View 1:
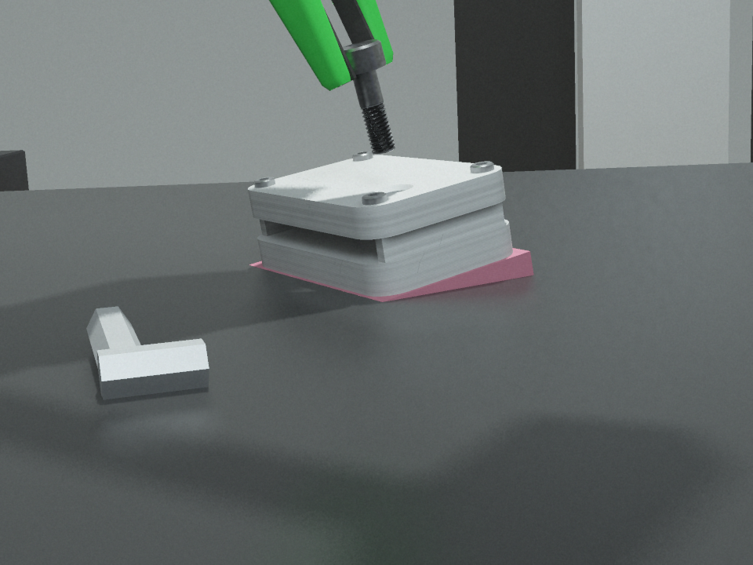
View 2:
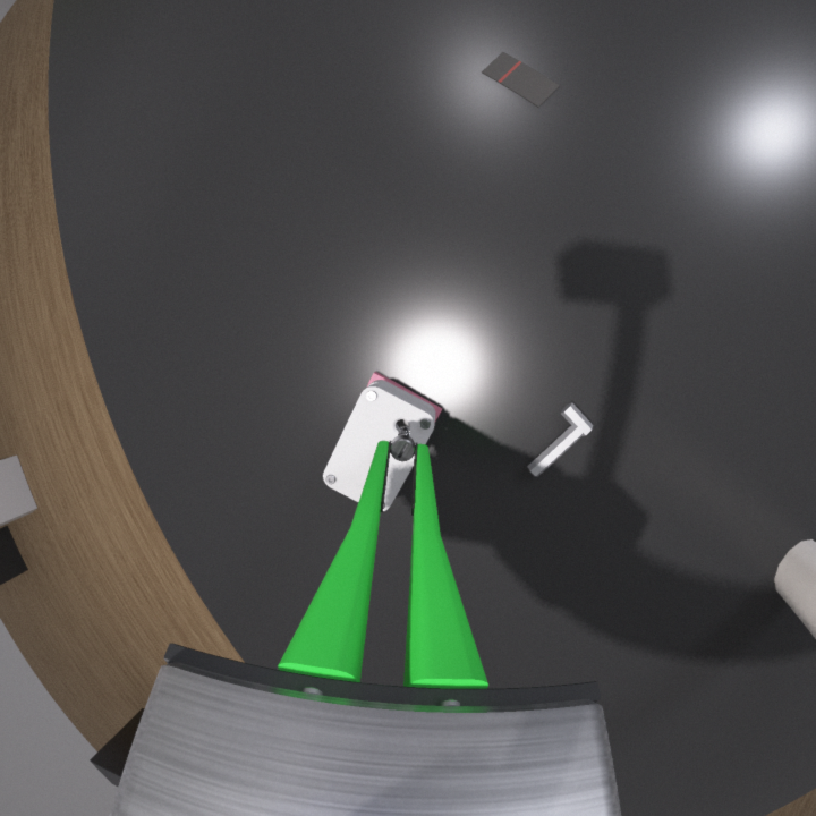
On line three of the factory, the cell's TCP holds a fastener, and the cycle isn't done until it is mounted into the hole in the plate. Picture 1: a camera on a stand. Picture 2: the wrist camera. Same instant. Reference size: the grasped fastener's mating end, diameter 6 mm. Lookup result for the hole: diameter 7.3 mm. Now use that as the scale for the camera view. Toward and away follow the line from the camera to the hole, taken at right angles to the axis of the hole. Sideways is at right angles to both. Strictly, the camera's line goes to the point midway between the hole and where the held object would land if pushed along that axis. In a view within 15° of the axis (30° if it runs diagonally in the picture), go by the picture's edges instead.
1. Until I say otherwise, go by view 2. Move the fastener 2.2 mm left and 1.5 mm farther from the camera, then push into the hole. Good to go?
Not yet. Tilt the fastener's back end 6 degrees left, pivoting on its tip. Then make that move, and slide it straight in.
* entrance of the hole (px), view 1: (393, 189)
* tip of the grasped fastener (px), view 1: (384, 151)
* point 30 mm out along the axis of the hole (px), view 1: (373, 66)
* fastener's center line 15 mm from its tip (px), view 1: (368, 90)
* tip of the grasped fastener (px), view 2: (404, 431)
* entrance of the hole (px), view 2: (401, 426)
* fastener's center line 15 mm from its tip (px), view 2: (403, 441)
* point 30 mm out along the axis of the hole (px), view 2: (394, 444)
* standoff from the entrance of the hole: 10.0 mm
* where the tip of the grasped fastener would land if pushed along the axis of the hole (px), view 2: (406, 425)
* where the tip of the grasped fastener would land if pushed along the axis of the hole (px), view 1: (390, 191)
